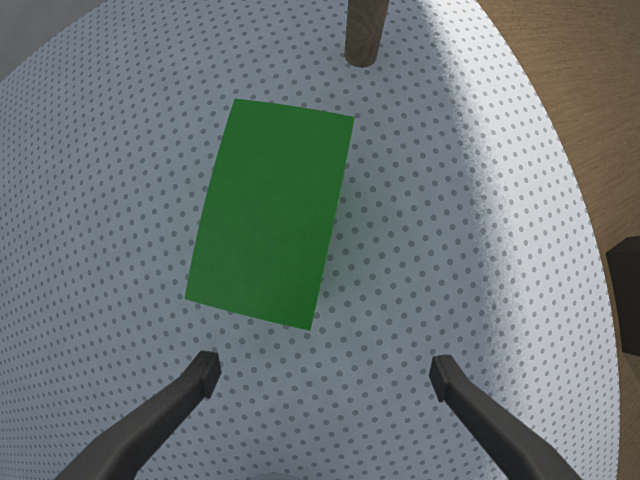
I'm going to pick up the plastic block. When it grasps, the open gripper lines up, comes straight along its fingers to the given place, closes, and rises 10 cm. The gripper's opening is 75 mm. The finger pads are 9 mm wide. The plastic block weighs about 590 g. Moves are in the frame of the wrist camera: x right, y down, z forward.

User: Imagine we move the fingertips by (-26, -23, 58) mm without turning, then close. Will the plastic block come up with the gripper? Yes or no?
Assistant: No

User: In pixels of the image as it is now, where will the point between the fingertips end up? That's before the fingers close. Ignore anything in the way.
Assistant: (272, 281)

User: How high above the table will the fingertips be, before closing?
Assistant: 81 mm

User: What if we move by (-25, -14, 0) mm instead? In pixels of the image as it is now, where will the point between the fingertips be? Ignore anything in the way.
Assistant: (251, 328)

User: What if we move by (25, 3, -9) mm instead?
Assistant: (401, 385)

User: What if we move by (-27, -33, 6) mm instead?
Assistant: (247, 272)

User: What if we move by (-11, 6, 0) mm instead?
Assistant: (293, 384)
